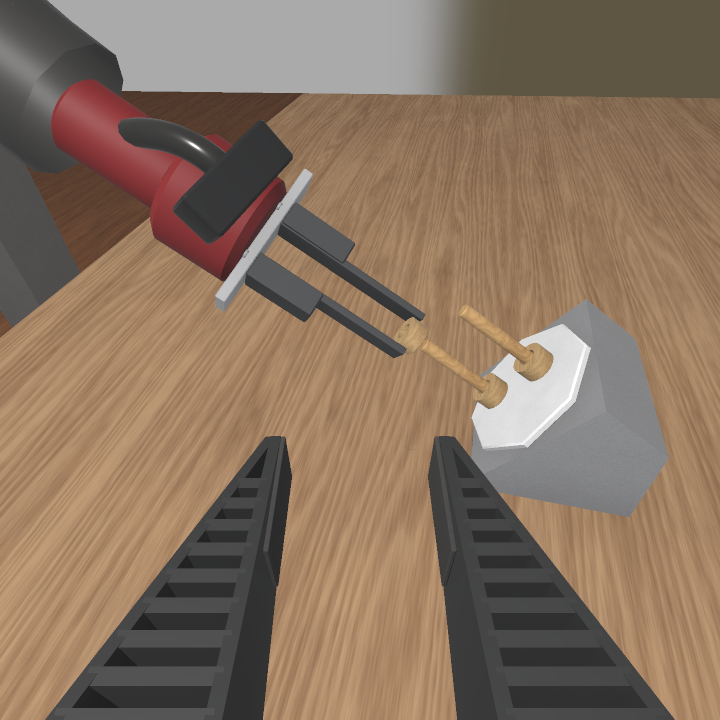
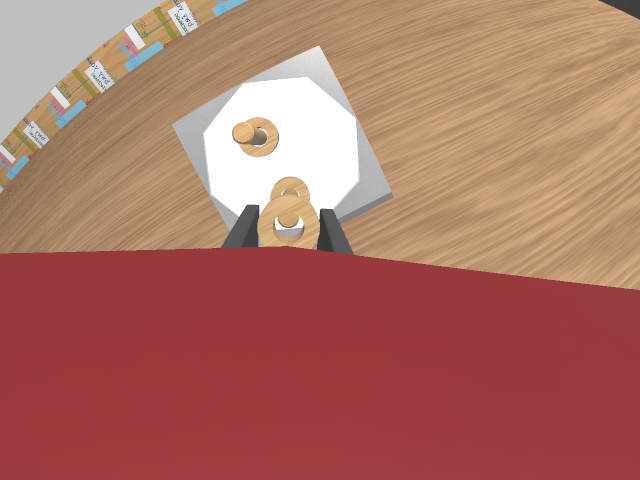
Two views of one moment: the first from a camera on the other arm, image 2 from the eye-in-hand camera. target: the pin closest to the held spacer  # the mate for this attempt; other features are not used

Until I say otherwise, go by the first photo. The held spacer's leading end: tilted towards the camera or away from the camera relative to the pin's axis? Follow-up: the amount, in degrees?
Away, 3 deg
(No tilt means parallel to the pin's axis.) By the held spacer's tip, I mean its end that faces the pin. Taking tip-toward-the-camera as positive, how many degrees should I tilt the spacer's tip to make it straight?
3 degrees
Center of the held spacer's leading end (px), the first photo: [416, 340]
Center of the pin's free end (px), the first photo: [423, 344]
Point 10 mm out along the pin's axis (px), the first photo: [410, 334]
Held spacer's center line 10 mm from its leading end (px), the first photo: [404, 331]
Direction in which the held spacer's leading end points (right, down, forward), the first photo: [0.79, 0.55, 0.27]
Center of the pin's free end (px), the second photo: [288, 217]
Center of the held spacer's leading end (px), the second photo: [289, 222]
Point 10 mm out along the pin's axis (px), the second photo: [287, 224]
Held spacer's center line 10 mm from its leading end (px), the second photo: [288, 227]
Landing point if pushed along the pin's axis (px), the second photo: [289, 219]
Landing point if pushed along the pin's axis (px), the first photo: [422, 344]
